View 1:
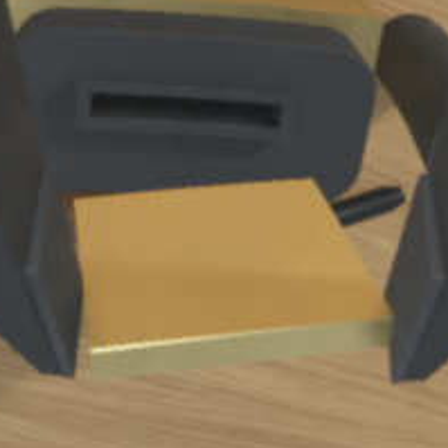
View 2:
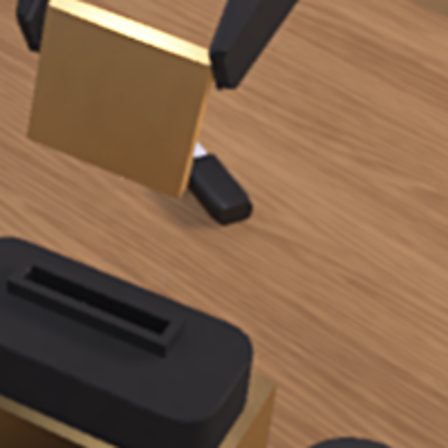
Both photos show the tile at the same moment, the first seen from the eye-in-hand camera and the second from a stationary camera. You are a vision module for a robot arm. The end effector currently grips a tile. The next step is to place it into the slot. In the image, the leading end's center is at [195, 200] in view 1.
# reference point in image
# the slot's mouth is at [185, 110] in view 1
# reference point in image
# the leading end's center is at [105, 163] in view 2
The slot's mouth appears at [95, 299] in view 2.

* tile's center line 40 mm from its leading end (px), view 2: [129, 47]
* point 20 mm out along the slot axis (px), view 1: [189, 143]
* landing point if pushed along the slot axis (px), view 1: [186, 105]
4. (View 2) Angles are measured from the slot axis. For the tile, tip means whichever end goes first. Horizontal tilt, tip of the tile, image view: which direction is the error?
Left
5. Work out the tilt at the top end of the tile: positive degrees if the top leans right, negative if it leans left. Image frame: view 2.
+6°
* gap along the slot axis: 49.2 mm
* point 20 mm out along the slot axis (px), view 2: [98, 246]
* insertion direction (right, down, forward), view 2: [-0.02, 0.80, 0.59]
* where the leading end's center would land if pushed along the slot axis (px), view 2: [97, 296]
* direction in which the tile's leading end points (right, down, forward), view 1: [-0.20, -0.66, 0.72]
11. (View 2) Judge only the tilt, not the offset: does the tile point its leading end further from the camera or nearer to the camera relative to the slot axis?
further
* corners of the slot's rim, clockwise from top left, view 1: [90, 93], [282, 105], [278, 129], [89, 117]
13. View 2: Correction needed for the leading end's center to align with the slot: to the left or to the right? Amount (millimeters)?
left, 0.5 mm
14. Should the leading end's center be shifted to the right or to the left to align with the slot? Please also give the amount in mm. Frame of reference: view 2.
left, 0.5 mm
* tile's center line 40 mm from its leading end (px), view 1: [239, 325]
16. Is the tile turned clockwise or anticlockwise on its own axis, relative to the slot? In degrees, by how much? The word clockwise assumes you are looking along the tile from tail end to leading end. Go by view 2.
anticlockwise, 6°
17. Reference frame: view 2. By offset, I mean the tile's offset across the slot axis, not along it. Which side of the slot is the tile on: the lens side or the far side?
the far side
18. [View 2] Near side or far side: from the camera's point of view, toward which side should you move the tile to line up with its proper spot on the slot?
Near side
